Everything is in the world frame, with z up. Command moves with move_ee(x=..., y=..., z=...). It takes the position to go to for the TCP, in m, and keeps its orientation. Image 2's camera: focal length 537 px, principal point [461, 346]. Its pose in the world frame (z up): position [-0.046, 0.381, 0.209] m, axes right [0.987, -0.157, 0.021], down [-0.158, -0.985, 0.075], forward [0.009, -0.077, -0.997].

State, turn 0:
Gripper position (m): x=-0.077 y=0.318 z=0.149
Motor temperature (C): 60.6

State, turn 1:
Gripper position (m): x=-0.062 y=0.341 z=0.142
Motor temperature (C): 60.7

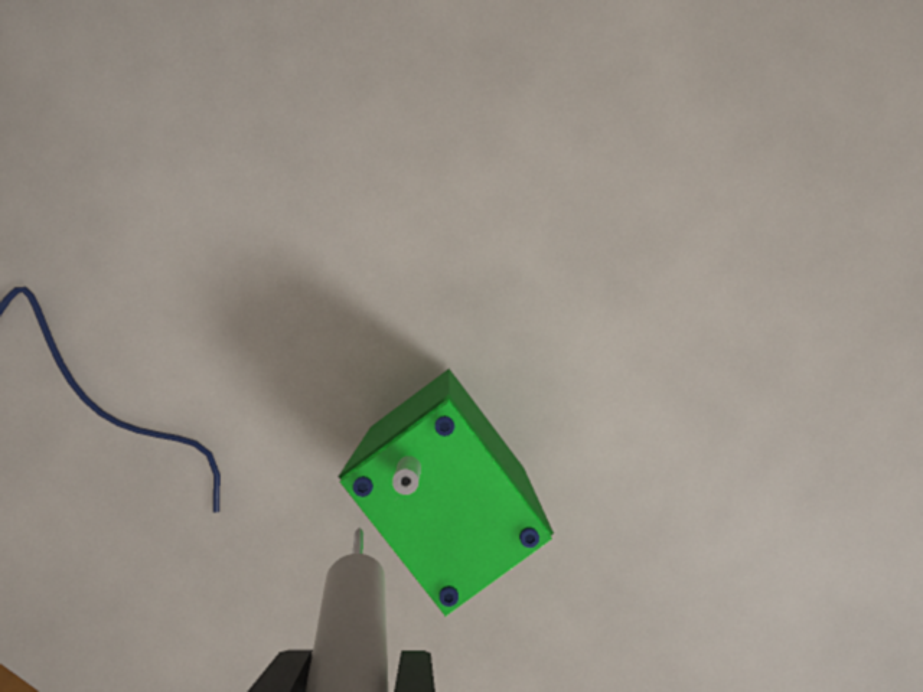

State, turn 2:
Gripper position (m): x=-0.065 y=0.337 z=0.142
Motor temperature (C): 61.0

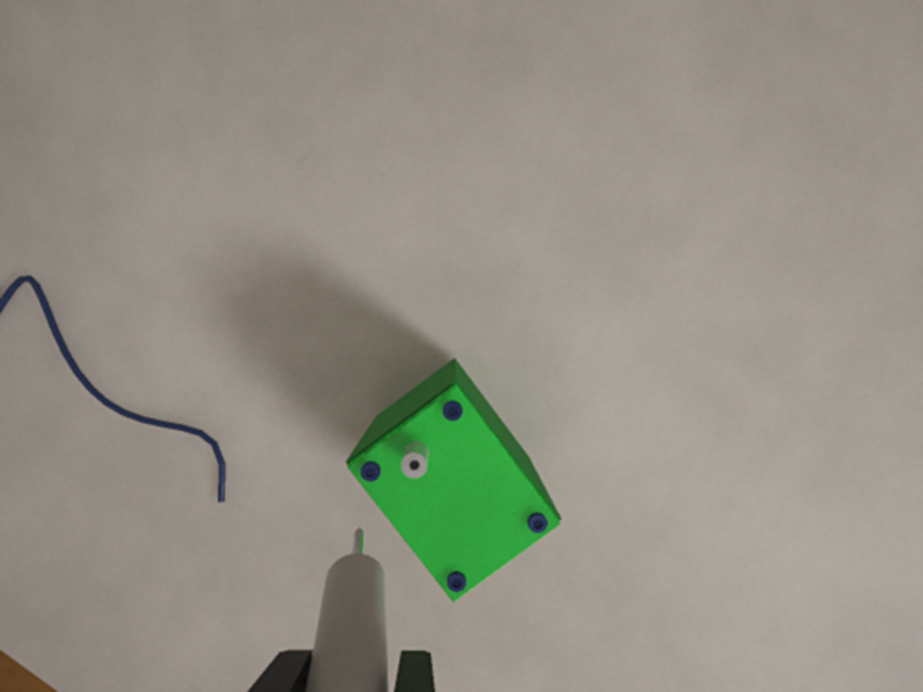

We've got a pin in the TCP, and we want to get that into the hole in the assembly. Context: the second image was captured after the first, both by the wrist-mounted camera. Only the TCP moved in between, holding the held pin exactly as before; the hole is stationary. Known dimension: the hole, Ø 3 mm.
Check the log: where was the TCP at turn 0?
x=-0.077 y=0.318 z=0.149
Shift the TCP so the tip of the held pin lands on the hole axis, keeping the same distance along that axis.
move_ee(x=-0.057, y=0.335, z=0.142)
